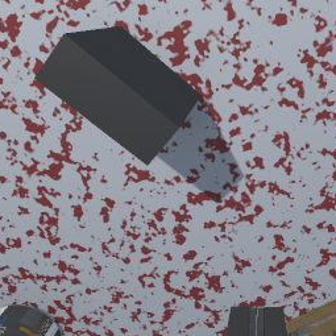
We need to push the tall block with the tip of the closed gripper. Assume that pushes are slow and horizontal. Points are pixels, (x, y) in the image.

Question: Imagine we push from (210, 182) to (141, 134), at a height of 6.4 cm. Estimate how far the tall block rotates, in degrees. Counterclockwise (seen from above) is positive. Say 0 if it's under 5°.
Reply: -13
